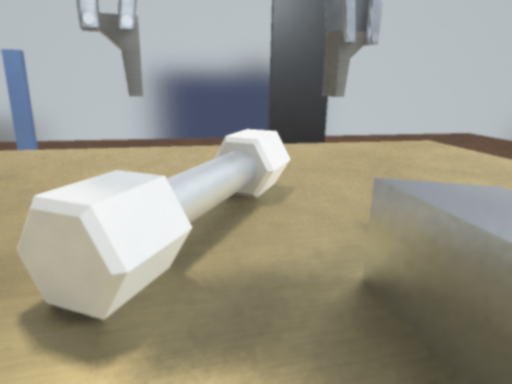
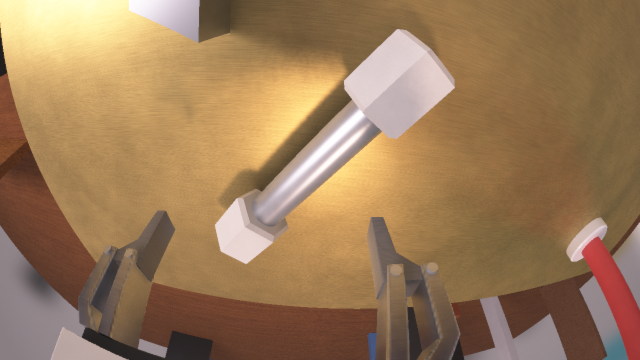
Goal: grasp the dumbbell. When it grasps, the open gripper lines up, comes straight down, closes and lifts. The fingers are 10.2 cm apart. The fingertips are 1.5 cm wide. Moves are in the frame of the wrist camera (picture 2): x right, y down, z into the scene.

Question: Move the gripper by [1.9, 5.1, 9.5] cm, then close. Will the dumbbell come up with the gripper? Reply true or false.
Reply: false
